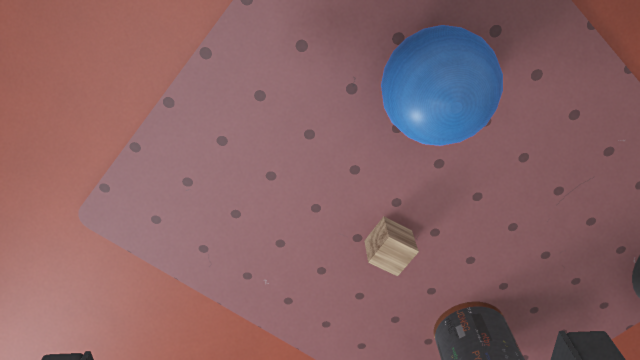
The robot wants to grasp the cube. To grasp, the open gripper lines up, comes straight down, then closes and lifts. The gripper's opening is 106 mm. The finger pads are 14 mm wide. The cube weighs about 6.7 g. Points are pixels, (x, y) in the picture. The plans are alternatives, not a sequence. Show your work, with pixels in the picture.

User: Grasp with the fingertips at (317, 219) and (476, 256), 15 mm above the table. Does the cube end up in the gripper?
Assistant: Way in: clear.
The fingers overlap it by 8 mm from their tips.
Width at the pads: 24 mm
Once gripped, the pads press on it about 5° from head-on.
Weight: about 6.7 g
Center of mass: (390, 246), 8 mm horizontally from the middle of where it's gripped
The pads can hold that.
Answer: Yes

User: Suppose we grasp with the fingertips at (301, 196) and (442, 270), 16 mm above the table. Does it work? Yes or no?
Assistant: Way in: clear.
The fingers overlap it by 6 mm from their tips.
Width at the pads: 21 mm
Once gripped, the pads press on it head-on.
Weight: about 6.7 g
Center of mass: (390, 246), 6 mm horizontally from the middle of where it's gripped
The pads can hold that.
Answer: Yes
